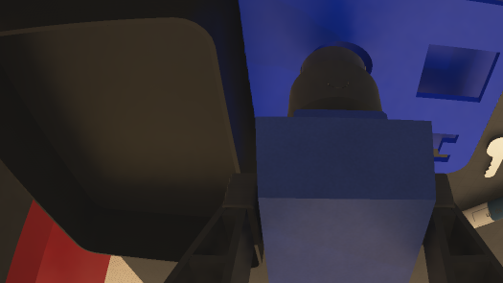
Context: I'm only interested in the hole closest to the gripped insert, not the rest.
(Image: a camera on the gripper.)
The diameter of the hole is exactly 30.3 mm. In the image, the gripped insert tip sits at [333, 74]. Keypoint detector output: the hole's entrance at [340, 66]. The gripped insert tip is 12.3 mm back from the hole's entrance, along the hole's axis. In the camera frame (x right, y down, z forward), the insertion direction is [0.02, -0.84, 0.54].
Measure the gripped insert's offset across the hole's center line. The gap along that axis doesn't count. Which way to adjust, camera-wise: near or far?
Far.
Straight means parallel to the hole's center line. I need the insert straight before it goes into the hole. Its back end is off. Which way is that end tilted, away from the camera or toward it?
Toward the camera.
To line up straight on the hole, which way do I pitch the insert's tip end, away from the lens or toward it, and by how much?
Toward the lens, 12°
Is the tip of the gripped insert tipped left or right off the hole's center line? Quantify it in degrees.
left, 3°
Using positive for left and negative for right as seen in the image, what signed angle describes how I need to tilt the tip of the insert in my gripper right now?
-3°
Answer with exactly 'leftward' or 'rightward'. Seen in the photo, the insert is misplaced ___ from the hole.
leftward
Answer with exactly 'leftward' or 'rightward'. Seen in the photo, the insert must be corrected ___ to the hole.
rightward
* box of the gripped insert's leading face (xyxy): [301, 46, 364, 100]
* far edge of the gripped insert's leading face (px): [332, 100]
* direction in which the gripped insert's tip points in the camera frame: [-0.03, -0.70, 0.71]
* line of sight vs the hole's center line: 42°
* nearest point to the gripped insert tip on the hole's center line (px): [339, 84]
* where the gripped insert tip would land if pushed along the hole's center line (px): [334, 55]
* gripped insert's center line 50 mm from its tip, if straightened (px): [328, 168]
